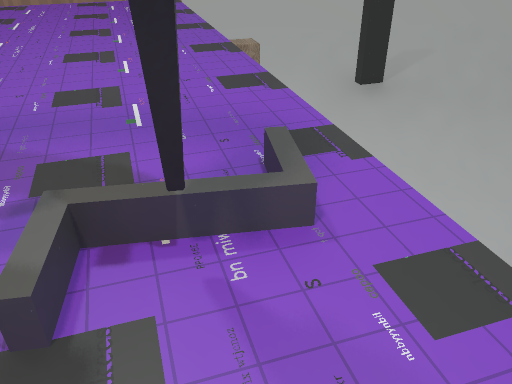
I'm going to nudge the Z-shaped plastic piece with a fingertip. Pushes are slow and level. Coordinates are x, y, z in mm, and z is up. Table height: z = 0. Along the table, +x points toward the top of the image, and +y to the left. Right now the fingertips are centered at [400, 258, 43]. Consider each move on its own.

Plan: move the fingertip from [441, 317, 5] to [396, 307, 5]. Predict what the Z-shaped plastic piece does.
It slides, and turns counterclockwise by about 15° (seen from above).

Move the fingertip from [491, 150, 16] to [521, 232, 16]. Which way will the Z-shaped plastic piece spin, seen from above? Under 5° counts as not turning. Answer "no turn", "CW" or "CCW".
CCW

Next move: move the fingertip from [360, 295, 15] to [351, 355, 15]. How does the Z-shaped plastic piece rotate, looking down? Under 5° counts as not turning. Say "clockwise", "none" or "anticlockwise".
clockwise

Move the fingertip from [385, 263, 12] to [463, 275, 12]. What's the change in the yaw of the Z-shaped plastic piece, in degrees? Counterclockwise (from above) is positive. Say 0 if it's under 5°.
-11

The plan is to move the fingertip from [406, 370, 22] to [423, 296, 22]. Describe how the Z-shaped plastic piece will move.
It slides along with almost no turn.

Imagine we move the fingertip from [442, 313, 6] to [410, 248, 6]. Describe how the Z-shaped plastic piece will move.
It slides, and turns counterclockwise by about 15° (seen from above).

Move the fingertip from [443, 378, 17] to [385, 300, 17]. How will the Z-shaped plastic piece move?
It slides, and turns counterclockwise by about 15° (seen from above).
